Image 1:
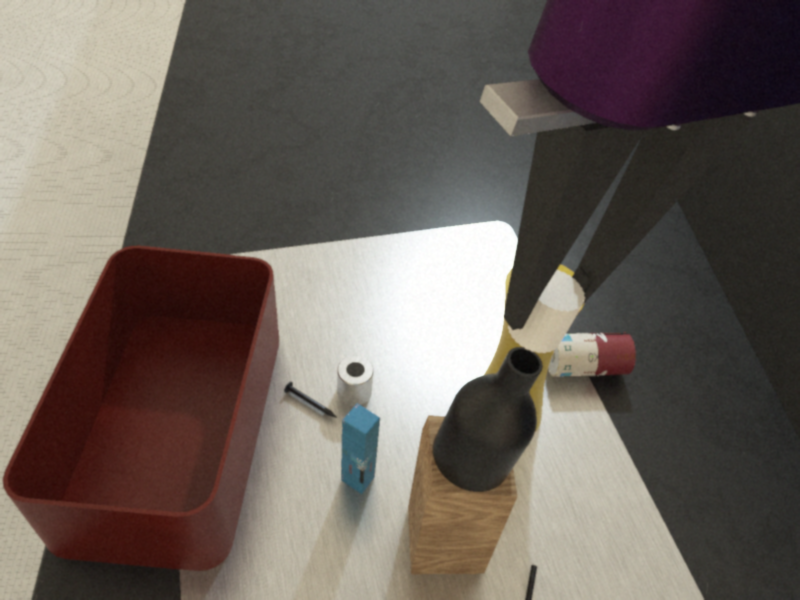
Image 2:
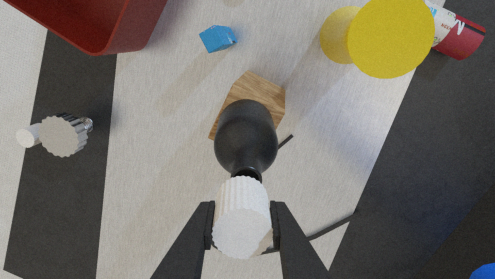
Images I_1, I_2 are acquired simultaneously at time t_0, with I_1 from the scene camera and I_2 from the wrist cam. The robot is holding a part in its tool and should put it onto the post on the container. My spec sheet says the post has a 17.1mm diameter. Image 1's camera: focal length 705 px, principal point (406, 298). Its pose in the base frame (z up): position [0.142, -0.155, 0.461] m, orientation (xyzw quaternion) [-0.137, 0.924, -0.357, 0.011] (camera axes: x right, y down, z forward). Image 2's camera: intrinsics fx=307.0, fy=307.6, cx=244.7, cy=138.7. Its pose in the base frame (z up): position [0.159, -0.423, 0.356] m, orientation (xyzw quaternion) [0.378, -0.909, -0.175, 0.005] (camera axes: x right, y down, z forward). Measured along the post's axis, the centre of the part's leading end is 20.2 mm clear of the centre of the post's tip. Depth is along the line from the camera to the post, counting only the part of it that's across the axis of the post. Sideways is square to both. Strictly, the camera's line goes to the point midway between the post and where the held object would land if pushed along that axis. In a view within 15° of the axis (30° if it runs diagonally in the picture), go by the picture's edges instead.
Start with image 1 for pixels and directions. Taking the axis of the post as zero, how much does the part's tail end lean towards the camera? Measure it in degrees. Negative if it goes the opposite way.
-2

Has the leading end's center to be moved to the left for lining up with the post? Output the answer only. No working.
No

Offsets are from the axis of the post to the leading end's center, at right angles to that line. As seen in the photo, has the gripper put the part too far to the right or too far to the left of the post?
It has put it too far to the left.

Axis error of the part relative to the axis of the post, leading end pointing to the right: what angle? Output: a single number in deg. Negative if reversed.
1
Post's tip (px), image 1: (525, 361)
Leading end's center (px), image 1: (534, 331)
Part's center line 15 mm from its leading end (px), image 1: (546, 307)
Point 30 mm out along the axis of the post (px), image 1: (549, 319)
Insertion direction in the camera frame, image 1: [-0.21, 0.65, 0.73]
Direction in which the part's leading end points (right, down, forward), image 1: [-0.22, 0.68, 0.70]
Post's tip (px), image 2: (246, 180)
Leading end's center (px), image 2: (242, 198)
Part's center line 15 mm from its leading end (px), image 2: (242, 217)
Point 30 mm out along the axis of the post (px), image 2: (246, 215)
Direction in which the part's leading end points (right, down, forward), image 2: [-0.02, -0.35, 0.94]
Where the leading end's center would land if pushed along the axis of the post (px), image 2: (242, 177)
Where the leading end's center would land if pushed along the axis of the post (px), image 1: (518, 358)
